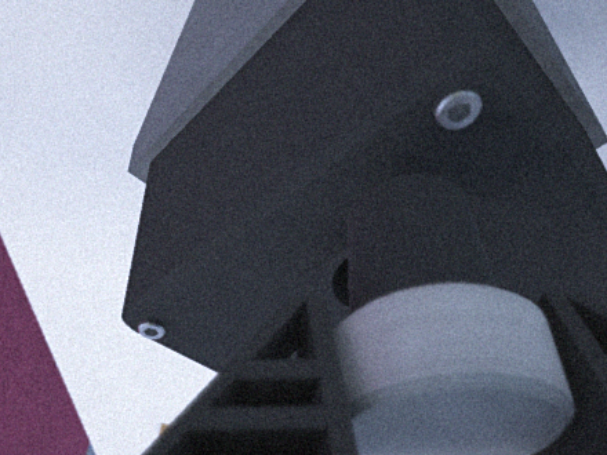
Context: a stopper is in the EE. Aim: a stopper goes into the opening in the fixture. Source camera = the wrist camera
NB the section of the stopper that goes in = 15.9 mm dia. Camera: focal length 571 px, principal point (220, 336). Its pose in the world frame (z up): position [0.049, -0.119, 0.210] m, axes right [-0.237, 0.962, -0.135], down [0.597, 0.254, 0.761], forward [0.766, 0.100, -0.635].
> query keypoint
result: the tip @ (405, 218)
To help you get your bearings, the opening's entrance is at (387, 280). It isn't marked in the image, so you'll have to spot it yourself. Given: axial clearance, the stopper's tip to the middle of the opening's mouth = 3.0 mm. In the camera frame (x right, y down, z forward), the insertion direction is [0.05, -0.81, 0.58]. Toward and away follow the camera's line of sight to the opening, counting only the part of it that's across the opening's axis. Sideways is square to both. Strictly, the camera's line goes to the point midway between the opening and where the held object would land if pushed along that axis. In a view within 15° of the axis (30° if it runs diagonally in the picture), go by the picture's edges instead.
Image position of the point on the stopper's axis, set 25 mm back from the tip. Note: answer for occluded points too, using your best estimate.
(438, 397)
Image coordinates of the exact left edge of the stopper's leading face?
(348, 230)
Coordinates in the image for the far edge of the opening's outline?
(393, 312)
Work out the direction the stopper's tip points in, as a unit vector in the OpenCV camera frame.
[0.04, -0.84, 0.55]
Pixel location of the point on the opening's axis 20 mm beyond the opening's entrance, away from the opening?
(405, 397)
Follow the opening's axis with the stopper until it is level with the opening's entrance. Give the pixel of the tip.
(402, 201)
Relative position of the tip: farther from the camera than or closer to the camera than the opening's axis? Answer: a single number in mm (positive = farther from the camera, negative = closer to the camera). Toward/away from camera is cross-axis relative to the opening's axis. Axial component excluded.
-14.7
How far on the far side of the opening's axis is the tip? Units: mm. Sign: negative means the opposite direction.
-14.7
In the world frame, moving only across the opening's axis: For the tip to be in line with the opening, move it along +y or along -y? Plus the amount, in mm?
+y, 5.1 mm
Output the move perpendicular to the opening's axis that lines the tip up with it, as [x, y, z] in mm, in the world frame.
[14.3, 5.1, -1.3]
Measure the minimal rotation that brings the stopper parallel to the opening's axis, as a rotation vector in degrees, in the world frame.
[1, -2, 0]
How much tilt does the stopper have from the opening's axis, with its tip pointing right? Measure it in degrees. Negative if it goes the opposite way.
1
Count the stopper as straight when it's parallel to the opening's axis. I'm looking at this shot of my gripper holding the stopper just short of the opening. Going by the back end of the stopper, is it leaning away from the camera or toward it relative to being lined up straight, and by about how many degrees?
Away from the camera, 2°
